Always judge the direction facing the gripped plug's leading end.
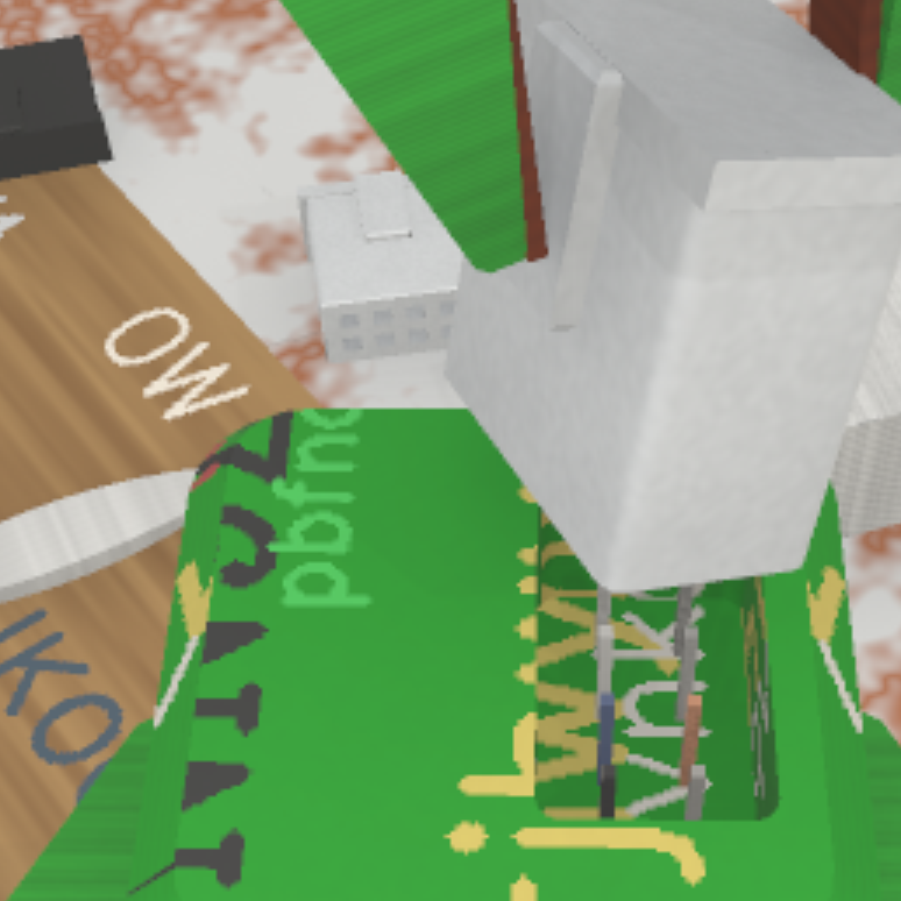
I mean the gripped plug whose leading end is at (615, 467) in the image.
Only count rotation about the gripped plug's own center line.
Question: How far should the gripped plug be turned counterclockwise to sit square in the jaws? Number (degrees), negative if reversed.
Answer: 3

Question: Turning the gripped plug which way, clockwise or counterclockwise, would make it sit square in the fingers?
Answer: Counterclockwise
